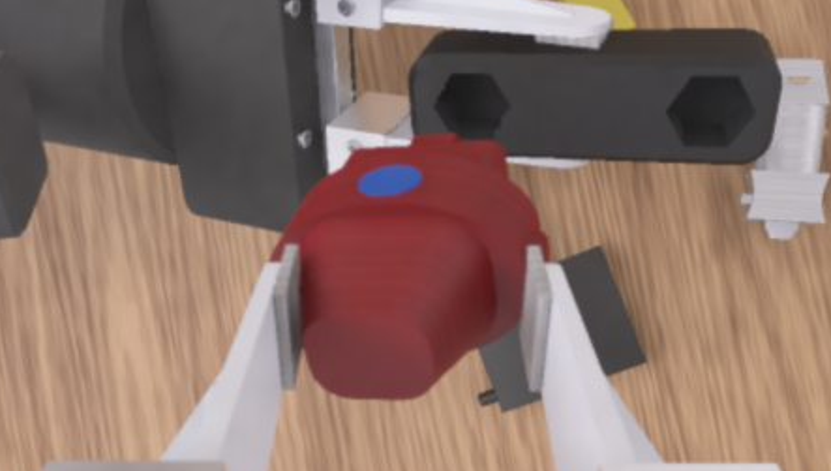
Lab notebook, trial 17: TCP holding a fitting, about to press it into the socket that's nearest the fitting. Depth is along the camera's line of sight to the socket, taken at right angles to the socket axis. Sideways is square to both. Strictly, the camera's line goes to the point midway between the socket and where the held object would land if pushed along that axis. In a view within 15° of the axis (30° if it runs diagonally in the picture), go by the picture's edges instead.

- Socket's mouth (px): [471, 107]
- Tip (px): [441, 161]
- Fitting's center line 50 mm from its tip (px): [389, 303]
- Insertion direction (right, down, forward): [0.25, -0.54, 0.80]
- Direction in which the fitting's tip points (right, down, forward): [0.19, -0.57, 0.80]
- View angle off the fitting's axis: 28°
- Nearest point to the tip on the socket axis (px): [447, 155]
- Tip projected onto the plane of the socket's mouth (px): [466, 112]
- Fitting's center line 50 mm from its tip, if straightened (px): [373, 295]
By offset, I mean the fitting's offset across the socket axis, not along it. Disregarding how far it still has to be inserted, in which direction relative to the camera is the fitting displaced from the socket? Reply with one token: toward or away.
away
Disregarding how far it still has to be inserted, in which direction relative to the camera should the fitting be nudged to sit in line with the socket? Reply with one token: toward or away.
toward
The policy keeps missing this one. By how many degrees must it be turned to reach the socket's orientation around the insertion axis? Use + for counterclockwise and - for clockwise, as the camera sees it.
-4°
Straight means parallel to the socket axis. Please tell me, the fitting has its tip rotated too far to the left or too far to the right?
Too far to the left.
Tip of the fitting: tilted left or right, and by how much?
Left by 3°
